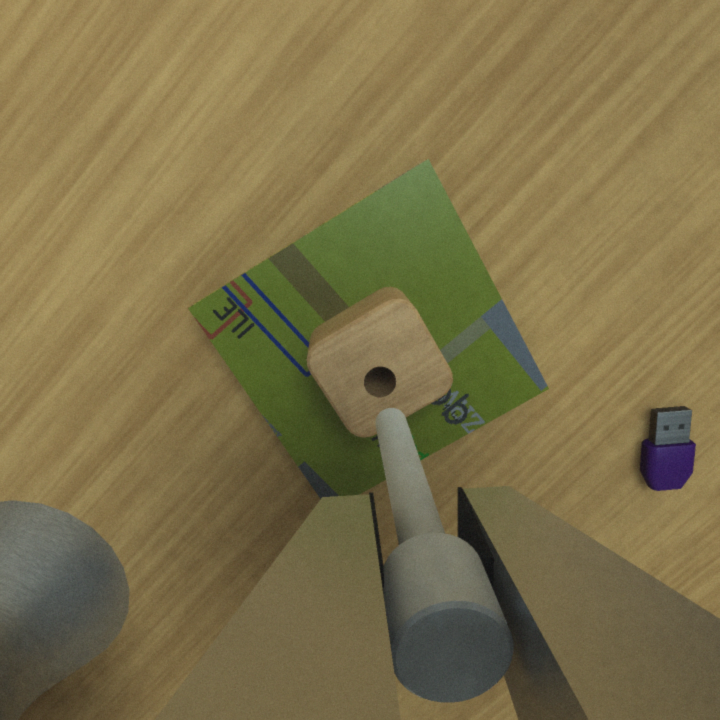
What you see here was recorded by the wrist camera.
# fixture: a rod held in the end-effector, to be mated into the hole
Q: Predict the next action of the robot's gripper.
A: It's lined up and straight, so slide it straight in.
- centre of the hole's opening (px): [380, 382]
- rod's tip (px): [390, 422]
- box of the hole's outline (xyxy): [364, 366, 396, 397]
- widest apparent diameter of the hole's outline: 32 px
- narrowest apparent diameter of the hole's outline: 31 px
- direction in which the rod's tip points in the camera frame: [-0.04, -0.28, 0.96]
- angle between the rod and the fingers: 0°
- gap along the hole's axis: 29.4 mm
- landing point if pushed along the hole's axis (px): [380, 382]
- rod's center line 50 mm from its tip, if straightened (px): [427, 560]
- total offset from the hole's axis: 0.0 mm
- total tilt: 0°
